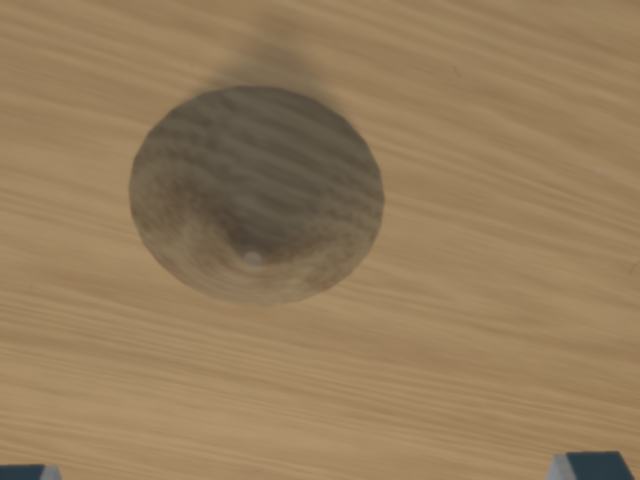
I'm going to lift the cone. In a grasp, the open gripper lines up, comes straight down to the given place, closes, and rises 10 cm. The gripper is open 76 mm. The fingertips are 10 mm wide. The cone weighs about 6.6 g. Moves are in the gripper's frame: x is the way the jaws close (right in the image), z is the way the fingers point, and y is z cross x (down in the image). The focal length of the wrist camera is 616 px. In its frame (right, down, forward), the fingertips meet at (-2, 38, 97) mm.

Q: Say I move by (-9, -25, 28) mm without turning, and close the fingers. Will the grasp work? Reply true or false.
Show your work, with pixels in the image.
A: Open fingertips: (29, 250) and (469, 244)
Their height above the table: 13 mm
Way in: clear.
The fingers overlap it by 3 mm from their tips.
They meet a corner or a slope.
That's too steep for friction to hold.
Answer: false
